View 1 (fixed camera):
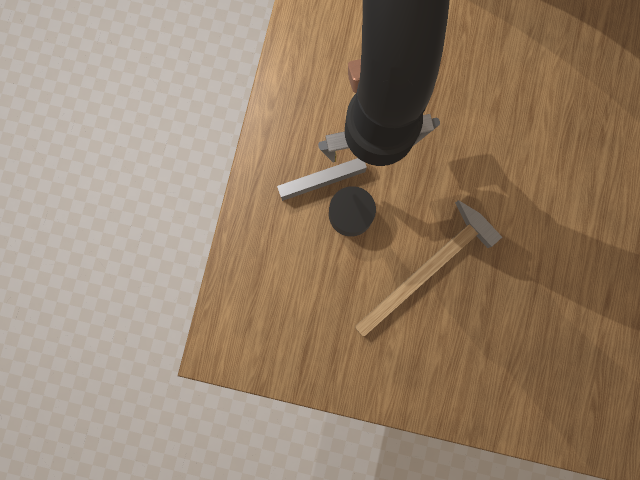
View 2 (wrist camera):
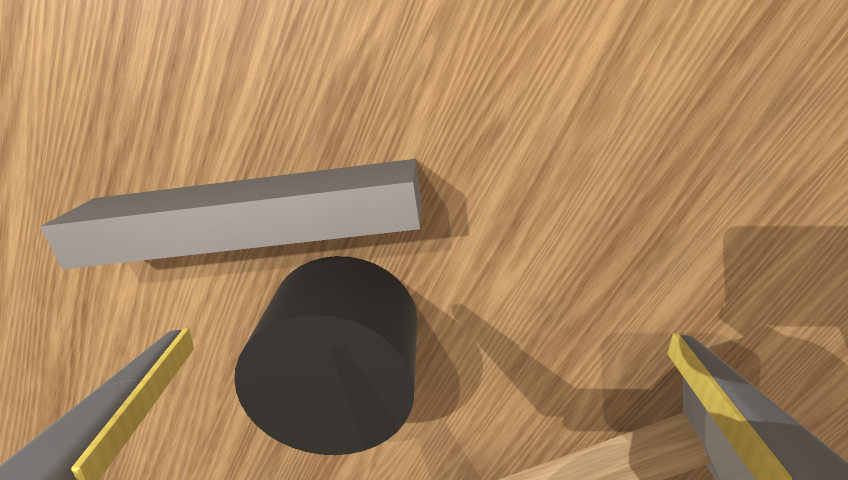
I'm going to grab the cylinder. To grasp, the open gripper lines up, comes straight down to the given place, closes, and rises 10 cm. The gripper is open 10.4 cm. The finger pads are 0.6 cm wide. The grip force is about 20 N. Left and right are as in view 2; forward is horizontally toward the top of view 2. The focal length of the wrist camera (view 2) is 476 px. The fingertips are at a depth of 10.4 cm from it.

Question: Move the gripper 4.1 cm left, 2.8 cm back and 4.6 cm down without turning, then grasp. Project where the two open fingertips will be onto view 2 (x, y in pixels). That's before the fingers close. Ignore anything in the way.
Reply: (150, 322) and (463, 325)

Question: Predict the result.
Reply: The fingers miss it, and close on air.
